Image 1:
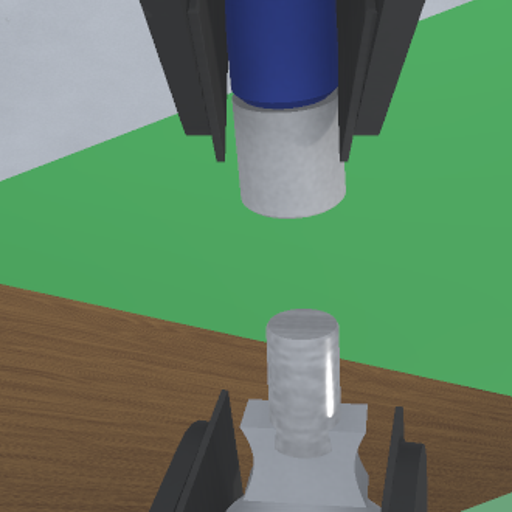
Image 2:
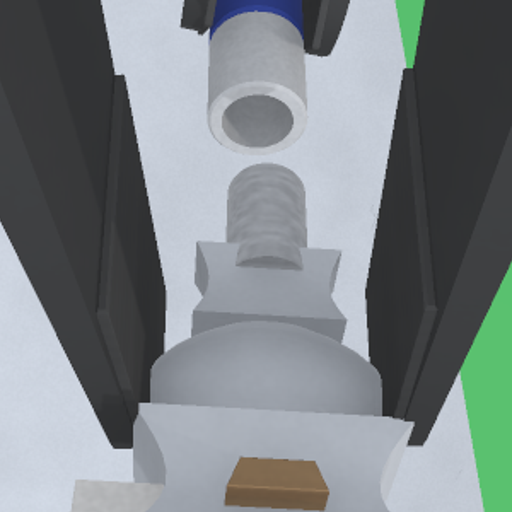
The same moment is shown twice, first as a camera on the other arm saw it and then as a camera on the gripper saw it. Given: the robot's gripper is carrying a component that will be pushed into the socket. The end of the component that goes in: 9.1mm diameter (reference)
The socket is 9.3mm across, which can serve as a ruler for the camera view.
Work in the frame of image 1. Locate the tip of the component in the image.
(302, 323)
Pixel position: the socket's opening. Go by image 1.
(293, 195)
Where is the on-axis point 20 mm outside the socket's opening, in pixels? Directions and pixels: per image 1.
(303, 335)
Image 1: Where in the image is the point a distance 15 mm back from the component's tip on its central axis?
(305, 434)
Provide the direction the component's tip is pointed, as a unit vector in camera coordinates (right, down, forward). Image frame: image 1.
[-0.03, -0.99, -0.17]
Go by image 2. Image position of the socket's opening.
(257, 122)
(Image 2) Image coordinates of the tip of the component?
(266, 192)
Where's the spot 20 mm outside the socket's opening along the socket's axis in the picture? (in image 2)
(258, 243)
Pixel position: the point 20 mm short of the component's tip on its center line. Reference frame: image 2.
(266, 317)
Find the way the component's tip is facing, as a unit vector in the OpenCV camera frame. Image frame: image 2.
[0.02, -0.77, 0.63]
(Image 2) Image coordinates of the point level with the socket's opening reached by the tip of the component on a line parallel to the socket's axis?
(264, 98)
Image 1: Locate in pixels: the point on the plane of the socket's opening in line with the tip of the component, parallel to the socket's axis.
(294, 210)
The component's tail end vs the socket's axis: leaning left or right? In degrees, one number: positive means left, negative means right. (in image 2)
+0.5
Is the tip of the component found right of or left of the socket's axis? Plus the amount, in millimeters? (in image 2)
1.0 mm right
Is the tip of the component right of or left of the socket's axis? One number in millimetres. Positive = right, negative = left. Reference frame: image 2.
+1.0
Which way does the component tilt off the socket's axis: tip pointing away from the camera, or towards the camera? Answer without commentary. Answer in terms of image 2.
Away
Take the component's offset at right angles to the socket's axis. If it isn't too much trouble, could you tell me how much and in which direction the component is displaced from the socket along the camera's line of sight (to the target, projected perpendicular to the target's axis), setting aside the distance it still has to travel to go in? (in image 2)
4.0 mm toward the camera
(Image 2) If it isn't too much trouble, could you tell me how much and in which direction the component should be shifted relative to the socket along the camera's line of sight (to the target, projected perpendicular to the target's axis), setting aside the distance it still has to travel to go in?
4.0 mm away from the camera
